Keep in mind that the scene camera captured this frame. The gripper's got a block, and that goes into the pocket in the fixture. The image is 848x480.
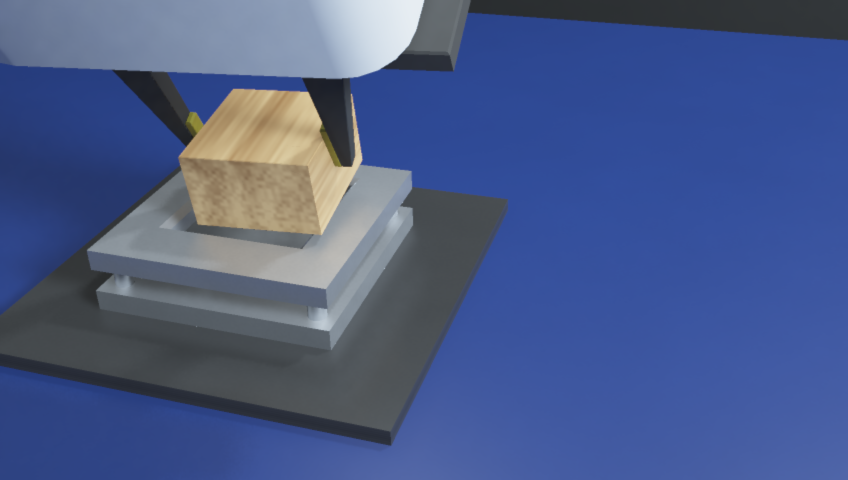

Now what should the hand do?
Tilt the block's upper end 6 degrees right and 6 degrees farther from the camera, pivoting on its bottom. Roll it 3 degrees clockwise, as seen from its upper end. Move the block 5.6 mm left and 3.4 mm farther from the camera. Then push it straight in.
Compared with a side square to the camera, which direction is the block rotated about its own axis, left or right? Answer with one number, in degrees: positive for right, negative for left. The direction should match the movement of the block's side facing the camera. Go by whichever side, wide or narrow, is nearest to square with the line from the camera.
-28
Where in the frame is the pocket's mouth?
[263, 201]
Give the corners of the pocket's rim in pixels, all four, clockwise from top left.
[168, 225], [233, 165], [351, 180], [298, 244]
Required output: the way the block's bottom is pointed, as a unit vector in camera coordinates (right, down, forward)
[0.09, 0.79, 0.61]
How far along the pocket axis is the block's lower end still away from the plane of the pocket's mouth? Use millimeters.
4.3 mm
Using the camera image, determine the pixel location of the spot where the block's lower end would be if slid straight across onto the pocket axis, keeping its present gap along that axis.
[262, 188]
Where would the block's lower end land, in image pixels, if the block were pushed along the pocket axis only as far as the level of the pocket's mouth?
[284, 205]
